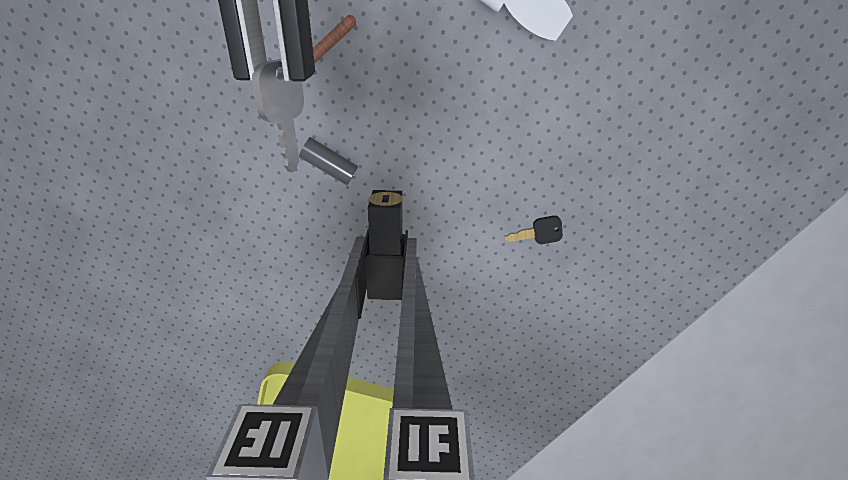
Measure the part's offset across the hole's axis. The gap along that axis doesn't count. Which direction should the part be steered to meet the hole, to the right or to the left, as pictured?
It should be steered to the right.

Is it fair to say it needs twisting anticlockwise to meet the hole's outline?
Yes

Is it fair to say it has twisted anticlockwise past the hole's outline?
No

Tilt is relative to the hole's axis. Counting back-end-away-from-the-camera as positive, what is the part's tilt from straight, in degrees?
-2 degrees

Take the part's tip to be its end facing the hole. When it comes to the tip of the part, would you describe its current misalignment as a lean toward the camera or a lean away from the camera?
Away

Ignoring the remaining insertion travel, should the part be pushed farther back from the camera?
No.

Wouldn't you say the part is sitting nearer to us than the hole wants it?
No

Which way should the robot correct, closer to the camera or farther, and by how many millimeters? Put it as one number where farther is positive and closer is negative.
-8.0 mm

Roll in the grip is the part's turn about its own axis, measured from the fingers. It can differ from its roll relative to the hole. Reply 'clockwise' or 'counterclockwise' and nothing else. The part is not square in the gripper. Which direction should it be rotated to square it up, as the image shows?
counterclockwise

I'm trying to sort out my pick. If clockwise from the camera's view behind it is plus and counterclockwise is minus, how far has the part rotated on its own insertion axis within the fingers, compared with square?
27°
